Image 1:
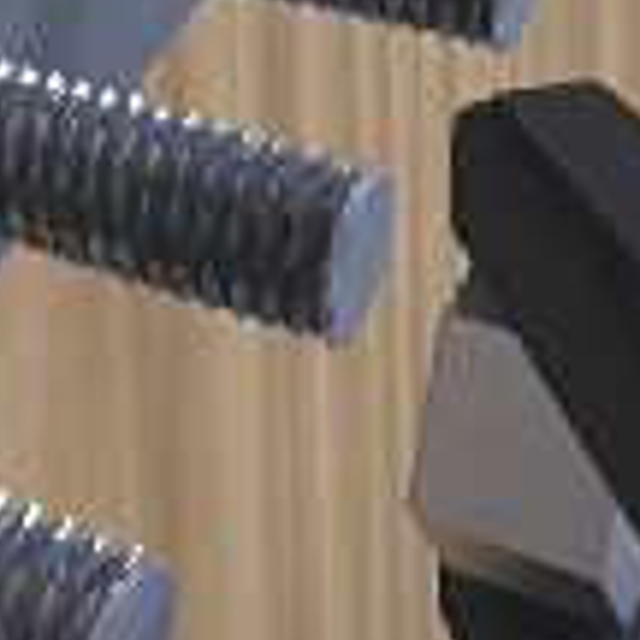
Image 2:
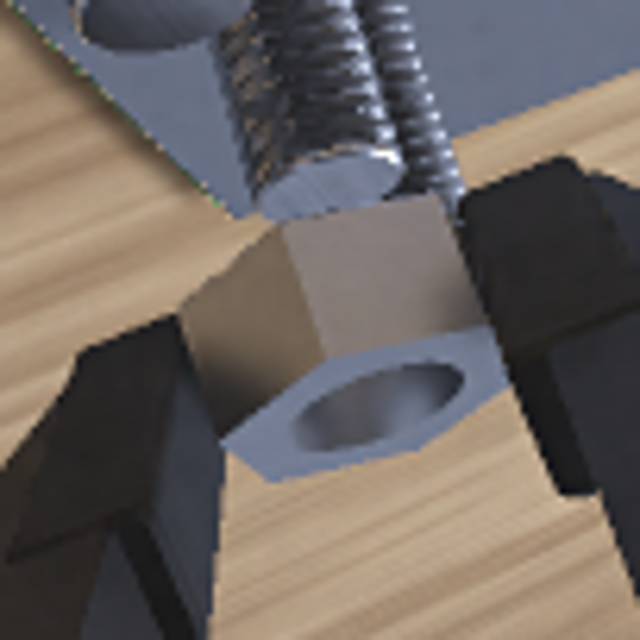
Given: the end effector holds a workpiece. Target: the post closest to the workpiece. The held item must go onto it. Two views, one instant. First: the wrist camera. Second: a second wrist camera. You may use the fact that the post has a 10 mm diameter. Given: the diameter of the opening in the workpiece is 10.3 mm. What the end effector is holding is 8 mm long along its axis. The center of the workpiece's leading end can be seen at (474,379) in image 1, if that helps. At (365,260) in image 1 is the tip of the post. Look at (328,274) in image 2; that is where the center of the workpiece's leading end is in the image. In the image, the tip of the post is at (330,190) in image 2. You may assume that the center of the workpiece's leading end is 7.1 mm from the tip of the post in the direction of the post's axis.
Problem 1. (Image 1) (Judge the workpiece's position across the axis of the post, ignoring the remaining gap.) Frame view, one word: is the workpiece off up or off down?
down
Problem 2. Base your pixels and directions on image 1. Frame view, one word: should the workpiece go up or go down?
up
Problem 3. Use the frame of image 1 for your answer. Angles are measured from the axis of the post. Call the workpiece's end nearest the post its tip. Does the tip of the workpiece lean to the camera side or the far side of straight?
It leans to the far side, by 4°.
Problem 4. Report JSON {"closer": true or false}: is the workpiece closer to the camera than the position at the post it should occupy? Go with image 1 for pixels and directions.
{"closer": true}
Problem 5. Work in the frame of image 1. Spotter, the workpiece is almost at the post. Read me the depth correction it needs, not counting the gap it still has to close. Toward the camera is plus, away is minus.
-3.5 mm
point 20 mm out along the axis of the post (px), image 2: (422,504)
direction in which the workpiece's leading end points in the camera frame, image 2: [-0.30, -0.79, 0.54]
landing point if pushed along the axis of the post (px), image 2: (297,165)
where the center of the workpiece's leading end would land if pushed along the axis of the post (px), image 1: (328,332)
